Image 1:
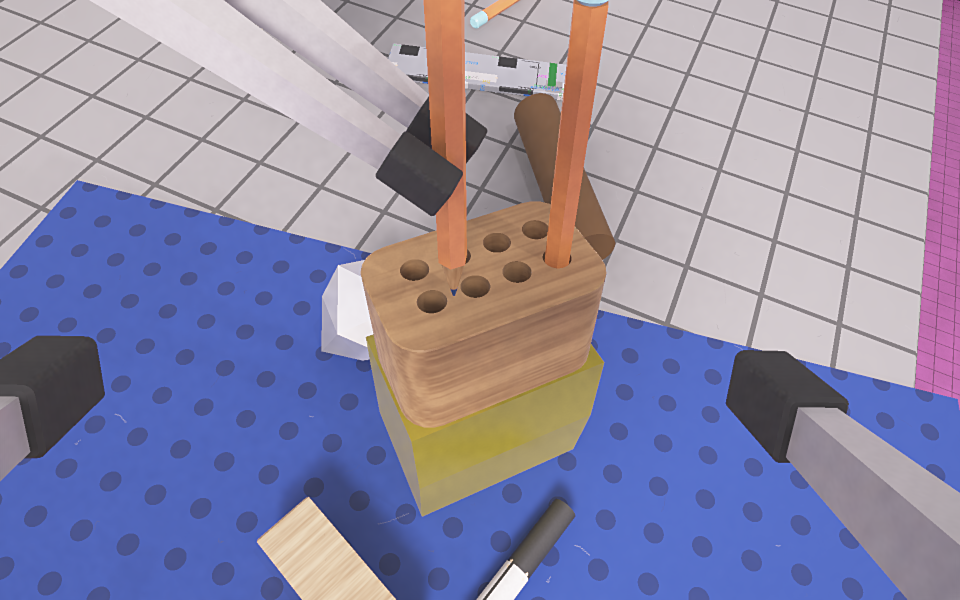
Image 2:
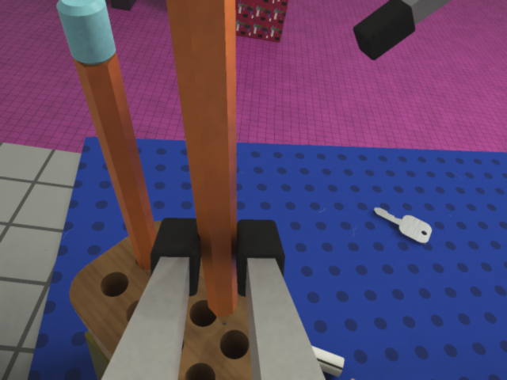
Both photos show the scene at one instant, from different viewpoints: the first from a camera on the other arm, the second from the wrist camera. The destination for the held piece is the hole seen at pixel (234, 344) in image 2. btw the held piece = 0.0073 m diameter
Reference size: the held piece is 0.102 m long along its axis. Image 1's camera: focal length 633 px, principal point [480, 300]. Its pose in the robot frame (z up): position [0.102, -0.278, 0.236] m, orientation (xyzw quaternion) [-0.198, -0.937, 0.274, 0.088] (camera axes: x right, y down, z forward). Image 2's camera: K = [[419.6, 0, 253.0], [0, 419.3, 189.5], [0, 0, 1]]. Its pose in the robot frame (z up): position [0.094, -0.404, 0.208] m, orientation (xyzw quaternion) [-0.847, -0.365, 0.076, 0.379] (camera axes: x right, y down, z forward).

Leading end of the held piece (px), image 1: [454, 295]
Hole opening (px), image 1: [431, 301]
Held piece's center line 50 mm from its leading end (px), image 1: [448, 123]
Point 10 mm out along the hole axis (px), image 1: [429, 275]
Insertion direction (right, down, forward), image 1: [0.00, 0.65, 0.76]
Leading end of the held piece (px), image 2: [224, 323]
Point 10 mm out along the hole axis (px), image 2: [235, 330]
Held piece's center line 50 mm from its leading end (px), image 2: [216, 217]
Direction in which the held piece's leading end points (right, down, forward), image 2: [-0.03, 0.63, 0.78]
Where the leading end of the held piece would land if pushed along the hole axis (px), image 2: [224, 325]
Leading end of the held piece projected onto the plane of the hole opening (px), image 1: [454, 298]
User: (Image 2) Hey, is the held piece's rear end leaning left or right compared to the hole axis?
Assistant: Left
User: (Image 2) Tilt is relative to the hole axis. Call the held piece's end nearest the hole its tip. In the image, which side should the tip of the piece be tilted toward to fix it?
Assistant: Left
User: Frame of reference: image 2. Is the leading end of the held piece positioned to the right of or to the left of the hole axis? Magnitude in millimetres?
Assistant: Left, 2.9 mm
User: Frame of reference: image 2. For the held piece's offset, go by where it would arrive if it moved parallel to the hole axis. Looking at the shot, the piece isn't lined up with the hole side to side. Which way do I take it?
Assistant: Right
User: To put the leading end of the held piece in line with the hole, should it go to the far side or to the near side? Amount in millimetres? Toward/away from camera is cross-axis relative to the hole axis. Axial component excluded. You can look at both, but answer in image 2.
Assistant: Near side, 4.9 mm
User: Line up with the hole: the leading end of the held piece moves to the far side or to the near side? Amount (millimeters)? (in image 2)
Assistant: Near side, 4.9 mm
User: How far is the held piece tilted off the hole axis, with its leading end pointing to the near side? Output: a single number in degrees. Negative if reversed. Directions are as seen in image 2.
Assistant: -0.2
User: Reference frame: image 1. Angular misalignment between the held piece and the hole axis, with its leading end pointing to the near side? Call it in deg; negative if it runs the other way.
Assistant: 1.6
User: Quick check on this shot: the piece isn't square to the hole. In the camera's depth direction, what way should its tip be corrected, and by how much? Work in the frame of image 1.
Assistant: Away from the camera, 1.6°
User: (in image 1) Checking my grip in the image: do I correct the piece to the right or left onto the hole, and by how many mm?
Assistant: Left, 5.7 mm
